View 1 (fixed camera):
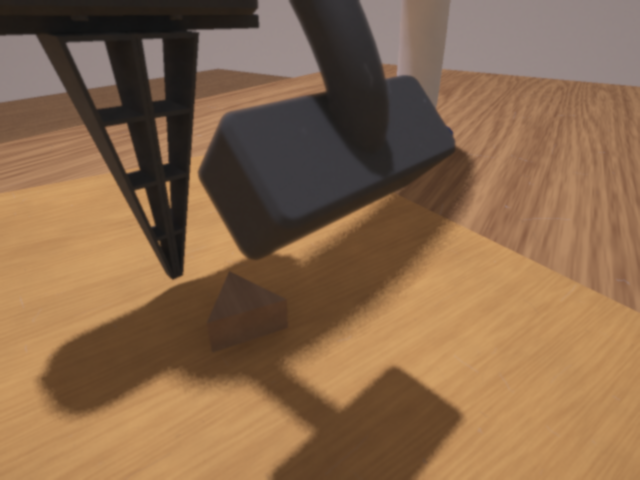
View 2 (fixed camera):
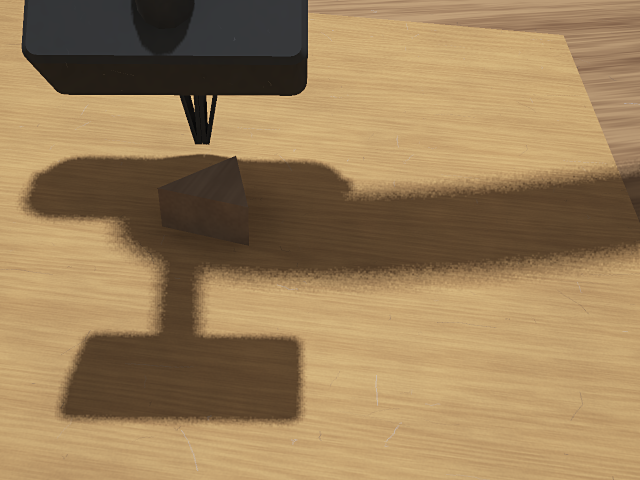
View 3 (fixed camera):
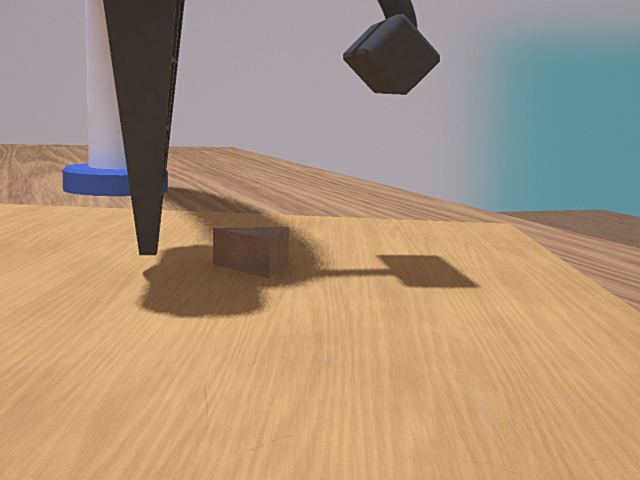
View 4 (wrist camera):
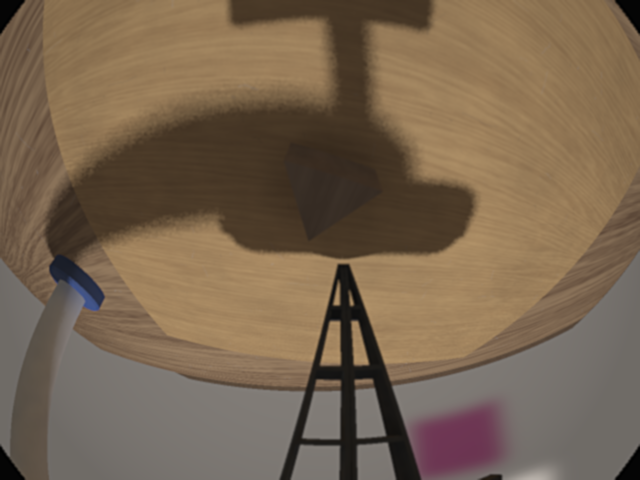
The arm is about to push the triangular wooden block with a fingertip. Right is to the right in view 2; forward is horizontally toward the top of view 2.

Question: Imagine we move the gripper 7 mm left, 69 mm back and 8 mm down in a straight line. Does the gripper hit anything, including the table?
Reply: Yes
